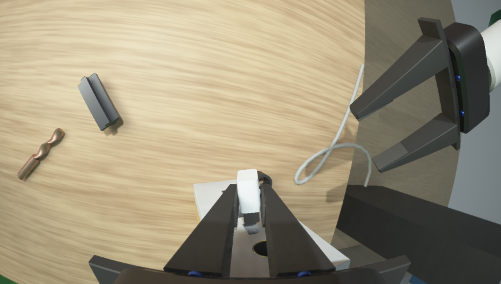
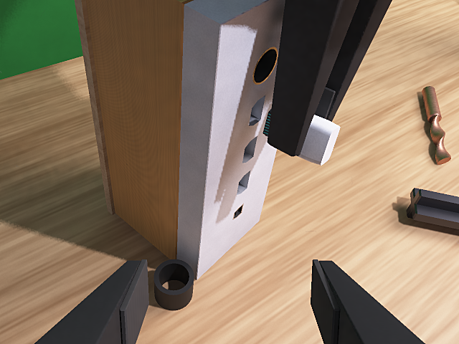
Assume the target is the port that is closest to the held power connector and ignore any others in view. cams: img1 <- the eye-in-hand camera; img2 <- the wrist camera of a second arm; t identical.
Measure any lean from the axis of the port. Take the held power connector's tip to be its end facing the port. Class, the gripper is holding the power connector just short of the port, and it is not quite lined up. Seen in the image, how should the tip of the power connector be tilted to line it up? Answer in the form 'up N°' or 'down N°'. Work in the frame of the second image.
up 8°
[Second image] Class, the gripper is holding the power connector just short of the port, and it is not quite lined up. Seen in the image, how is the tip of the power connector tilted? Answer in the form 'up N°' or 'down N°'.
down 8°
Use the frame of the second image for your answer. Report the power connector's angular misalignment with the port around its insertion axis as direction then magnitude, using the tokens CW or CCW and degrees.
CW 19
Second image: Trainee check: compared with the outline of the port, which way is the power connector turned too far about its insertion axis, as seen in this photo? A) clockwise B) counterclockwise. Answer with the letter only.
A
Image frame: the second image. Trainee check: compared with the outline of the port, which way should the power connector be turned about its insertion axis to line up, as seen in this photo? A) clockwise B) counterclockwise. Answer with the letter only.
B
